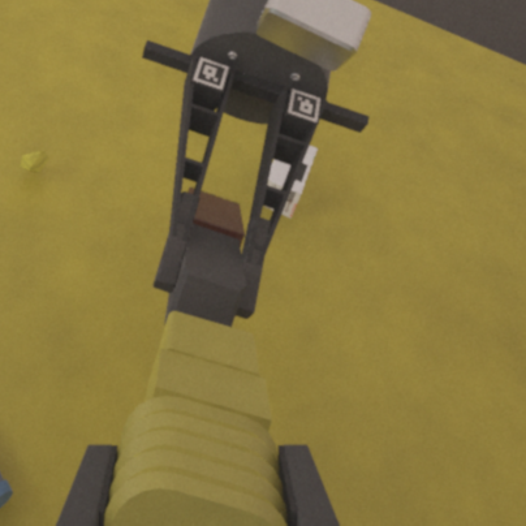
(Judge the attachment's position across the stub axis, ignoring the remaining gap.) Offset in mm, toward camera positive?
-6 mm

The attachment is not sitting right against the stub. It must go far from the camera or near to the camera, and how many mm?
Near to the camera, by 6 mm.

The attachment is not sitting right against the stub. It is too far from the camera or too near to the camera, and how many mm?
Too far from the camera, by 6 mm.

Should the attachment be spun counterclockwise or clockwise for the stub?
Clockwise

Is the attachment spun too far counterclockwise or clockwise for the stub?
Counterclockwise

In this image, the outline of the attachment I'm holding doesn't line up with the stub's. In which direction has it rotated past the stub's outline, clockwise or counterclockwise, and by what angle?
Counterclockwise, 2.9°.

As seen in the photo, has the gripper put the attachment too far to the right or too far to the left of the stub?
It has put it too far to the left.

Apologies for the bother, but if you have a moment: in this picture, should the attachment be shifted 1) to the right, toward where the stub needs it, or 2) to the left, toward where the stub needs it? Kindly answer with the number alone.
1

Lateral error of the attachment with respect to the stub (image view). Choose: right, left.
Left

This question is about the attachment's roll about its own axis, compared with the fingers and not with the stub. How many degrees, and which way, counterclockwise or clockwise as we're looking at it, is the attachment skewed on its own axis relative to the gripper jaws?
16.1 degrees clockwise

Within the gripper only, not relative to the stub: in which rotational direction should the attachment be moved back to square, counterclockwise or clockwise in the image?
Counterclockwise

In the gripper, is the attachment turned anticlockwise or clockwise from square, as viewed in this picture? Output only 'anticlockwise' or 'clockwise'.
clockwise
